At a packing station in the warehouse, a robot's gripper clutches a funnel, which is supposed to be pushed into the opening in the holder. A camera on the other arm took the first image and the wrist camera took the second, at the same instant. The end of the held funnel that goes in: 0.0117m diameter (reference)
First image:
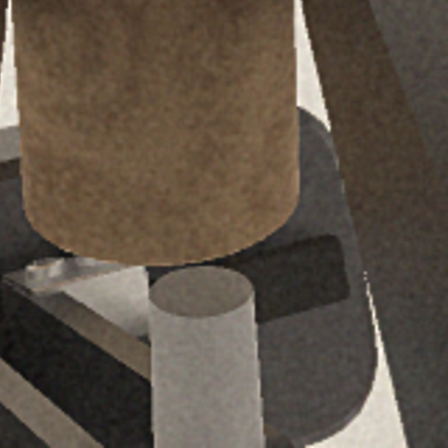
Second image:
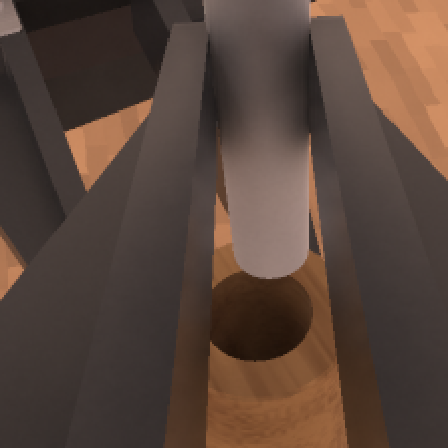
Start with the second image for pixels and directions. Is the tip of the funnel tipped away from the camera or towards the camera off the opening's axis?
towards

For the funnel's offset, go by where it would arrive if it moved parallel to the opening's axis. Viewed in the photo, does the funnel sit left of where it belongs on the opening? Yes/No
No

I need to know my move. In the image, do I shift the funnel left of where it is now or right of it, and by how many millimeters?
Left of it, 2.1 mm

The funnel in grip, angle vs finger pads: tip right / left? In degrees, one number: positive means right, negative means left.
1

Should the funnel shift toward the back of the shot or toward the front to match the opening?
Toward the front

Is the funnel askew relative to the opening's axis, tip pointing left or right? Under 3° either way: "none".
none

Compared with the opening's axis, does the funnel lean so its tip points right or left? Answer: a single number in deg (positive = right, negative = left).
0
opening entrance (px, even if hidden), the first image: (161, 197)
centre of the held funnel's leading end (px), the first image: (200, 291)
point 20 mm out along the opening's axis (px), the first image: (170, 395)
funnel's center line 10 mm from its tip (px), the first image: (206, 393)
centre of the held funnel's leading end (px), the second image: (271, 249)
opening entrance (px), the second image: (257, 313)
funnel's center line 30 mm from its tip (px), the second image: (259, 62)
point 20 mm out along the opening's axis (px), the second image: (250, 206)
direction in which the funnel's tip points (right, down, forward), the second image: [0.03, 0.84, 0.55]
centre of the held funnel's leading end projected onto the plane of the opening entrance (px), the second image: (273, 291)
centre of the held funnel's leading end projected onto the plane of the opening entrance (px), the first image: (197, 207)
